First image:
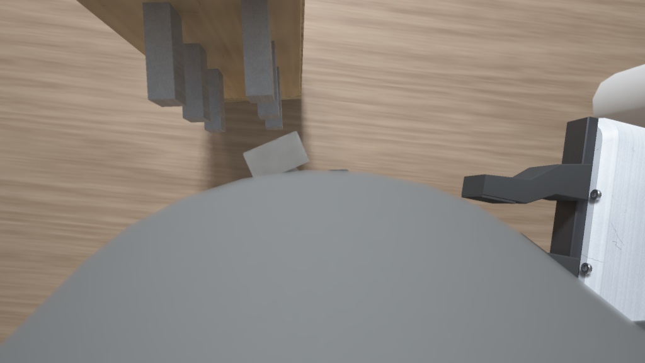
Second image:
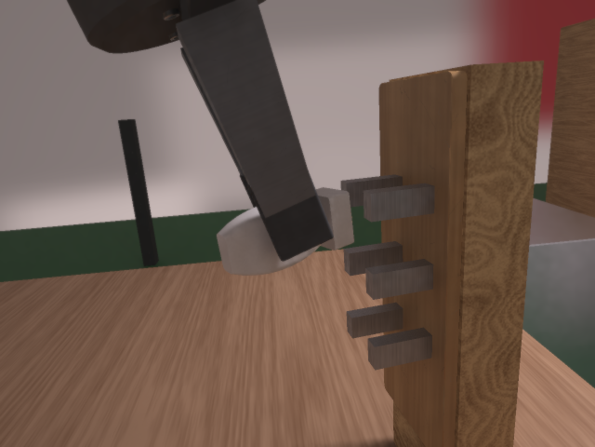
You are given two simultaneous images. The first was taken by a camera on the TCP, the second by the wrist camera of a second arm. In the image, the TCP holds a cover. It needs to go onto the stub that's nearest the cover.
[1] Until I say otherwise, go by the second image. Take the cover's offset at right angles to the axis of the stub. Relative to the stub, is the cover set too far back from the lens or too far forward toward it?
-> Too far forward toward the lens, 2.1 mm.
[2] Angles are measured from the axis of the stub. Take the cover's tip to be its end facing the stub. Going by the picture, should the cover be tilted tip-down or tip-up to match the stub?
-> tip-down
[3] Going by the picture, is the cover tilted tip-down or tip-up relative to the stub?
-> tip-up
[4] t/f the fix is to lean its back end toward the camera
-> false
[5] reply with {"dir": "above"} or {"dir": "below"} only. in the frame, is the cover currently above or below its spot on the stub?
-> {"dir": "below"}
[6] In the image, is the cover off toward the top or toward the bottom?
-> Bottom
